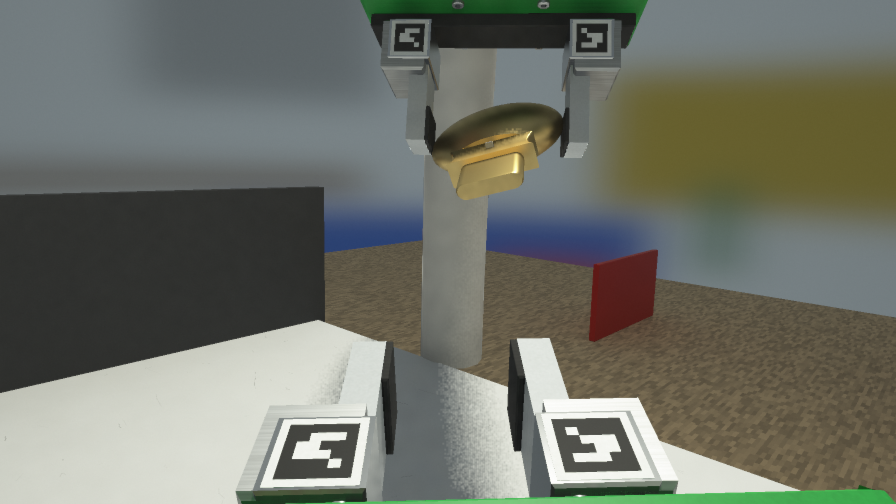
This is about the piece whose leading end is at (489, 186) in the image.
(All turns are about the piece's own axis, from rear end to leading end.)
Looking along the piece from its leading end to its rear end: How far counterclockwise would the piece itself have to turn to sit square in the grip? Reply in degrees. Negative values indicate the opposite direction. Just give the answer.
-17

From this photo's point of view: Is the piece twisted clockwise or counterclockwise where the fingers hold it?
Counterclockwise

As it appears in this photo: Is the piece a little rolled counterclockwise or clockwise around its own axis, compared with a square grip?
Counterclockwise

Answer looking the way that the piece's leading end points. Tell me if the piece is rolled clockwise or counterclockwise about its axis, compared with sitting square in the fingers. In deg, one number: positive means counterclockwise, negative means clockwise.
-17
